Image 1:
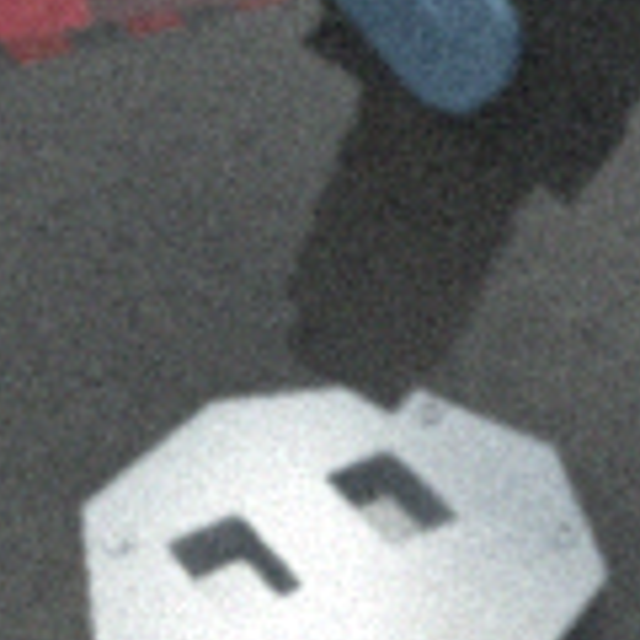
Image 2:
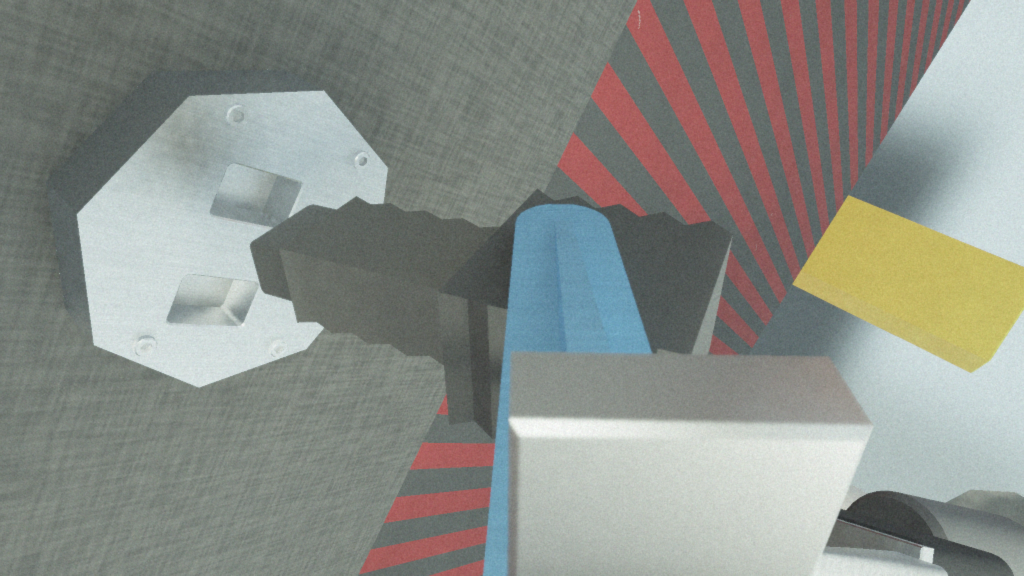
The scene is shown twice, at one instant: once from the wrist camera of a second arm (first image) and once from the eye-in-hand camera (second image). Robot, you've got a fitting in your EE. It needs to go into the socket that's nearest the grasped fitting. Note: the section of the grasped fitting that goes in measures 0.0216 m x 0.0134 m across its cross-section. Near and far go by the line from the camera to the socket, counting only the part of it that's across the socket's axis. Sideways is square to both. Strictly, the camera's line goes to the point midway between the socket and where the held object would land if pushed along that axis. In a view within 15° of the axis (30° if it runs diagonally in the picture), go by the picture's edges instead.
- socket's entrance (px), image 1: (390, 495)
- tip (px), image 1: (352, 367)
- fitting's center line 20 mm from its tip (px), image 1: (393, 272)
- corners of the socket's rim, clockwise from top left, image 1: (321, 475), (388, 447), (460, 515), (392, 547)
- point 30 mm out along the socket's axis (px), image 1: (389, 355)
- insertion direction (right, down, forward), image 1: [-0.09, 0.74, 0.67]
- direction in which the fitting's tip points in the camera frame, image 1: [-0.43, 0.68, 0.60]
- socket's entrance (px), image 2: (259, 198)
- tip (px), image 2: (286, 246)
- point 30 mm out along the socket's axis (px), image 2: (326, 249)
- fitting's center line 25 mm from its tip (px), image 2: (377, 269)
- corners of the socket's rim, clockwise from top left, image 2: (230, 162), (304, 183), (284, 230), (209, 215)
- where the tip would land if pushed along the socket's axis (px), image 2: (232, 203)
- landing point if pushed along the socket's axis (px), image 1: (355, 480)

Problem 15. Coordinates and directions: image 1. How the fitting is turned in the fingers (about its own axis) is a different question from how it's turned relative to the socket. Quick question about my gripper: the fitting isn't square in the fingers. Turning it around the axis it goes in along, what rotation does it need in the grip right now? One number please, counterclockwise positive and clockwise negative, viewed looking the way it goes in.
-3°

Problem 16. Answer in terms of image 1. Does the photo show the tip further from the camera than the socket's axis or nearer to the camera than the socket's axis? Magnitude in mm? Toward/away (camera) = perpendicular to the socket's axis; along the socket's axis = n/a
4.0 mm further

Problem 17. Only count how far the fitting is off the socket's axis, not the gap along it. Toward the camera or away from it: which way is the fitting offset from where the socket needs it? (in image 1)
Away

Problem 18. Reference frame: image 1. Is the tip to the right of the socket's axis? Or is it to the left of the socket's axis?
left

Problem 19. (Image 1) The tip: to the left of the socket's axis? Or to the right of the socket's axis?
left

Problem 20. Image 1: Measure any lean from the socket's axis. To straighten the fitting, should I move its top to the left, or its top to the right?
Top to the left

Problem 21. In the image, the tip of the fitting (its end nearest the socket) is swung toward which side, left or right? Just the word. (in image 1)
left

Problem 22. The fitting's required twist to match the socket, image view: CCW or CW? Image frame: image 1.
CW

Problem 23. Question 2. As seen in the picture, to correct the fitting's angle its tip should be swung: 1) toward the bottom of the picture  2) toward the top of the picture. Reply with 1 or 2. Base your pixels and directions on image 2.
2

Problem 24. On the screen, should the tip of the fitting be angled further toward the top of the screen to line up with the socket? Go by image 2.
Yes

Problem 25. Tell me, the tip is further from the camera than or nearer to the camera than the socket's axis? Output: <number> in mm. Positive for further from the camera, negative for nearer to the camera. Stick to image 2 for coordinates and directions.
-5.1

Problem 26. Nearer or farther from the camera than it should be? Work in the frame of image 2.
nearer
